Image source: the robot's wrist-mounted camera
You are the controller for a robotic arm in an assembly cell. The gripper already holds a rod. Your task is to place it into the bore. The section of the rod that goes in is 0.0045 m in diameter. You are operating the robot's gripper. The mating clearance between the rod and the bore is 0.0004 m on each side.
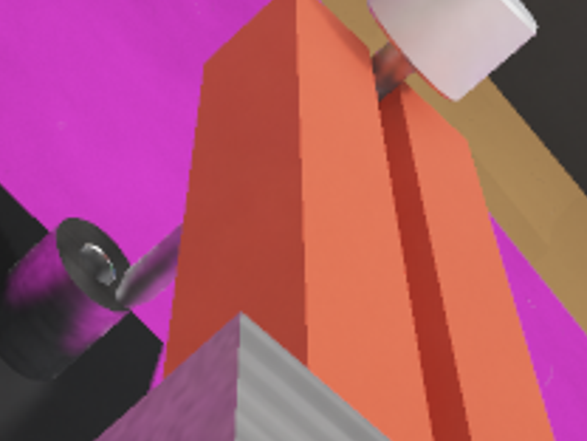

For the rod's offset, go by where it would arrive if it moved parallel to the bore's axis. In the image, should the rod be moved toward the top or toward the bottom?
Top

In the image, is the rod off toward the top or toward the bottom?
Bottom

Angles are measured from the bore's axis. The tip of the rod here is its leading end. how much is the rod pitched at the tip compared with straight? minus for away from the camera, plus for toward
+4°

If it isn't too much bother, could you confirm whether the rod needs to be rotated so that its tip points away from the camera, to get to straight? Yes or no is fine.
Yes

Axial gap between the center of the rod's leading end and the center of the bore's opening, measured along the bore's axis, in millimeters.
2 mm

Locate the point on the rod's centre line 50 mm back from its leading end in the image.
[440, 22]

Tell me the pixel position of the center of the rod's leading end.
[122, 299]

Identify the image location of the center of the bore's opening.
[97, 263]

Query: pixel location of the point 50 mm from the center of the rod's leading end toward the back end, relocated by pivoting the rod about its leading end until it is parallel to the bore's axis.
[432, 19]

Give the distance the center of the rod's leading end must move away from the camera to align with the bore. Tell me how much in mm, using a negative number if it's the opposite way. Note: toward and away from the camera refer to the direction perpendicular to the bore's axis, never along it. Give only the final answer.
4

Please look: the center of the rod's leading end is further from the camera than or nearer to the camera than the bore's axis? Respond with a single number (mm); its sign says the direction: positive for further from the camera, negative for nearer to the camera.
-4

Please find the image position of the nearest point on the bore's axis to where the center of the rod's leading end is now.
[106, 255]

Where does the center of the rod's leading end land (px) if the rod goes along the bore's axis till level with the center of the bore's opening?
[113, 308]

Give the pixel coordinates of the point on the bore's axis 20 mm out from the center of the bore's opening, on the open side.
[213, 157]
